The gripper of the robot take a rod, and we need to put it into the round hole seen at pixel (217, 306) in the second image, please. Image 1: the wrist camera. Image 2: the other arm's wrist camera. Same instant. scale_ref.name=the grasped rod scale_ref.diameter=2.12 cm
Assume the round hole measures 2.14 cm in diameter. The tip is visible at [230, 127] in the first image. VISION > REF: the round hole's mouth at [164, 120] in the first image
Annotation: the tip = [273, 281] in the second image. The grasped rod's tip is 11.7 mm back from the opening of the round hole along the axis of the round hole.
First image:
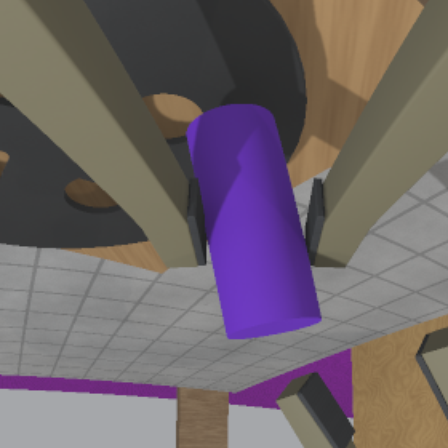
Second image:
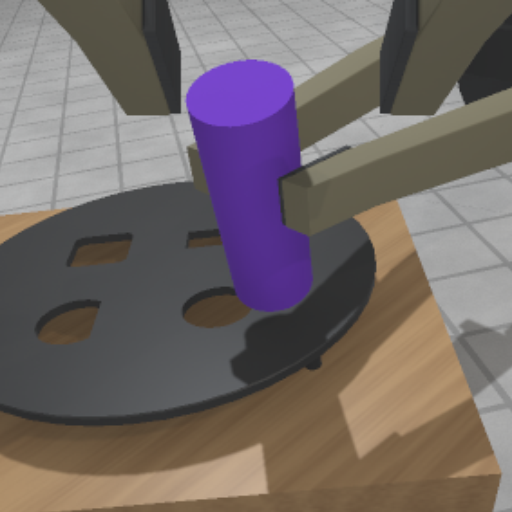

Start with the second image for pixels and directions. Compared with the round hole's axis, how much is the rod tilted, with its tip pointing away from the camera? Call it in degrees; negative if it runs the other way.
16

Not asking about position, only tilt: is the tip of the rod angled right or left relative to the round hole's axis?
Right

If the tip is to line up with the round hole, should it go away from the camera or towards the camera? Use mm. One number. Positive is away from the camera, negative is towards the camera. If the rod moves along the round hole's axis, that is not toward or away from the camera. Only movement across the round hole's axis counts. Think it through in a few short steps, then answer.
The second image: tip at [273, 281], round hole at [217, 306]
The first image: tip at [230, 127], round hole at [164, 120]
Let g be the gap along the axis, d the offset away from the second image's camera, and s the offset to the right in the second image
s ≈ 16.6 mm
In the second image it looks 3.9 mm out along the axis: 0.85 g + 0.53 d - 0.03 s = 3.9
In the first image it looks 15.8 mm across the axis (right is positive): -0.93 d + 0.36 s = 15.8
Solving: g = 11.8 mm, d = -10.6 mm
So: 10.6

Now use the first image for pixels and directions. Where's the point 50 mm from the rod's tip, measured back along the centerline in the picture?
[272, 317]

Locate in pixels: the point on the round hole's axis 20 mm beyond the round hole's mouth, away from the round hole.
[157, 174]

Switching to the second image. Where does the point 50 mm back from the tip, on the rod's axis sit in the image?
[241, 104]

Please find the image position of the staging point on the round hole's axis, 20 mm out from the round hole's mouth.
[204, 243]

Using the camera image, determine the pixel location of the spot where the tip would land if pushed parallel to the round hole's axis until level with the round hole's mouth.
[277, 317]

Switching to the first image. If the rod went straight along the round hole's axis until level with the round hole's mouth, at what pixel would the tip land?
[231, 97]

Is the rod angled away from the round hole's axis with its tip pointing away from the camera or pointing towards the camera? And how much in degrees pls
Towards, 10 degrees

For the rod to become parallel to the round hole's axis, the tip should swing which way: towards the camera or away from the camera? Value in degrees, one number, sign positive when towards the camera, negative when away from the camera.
-10
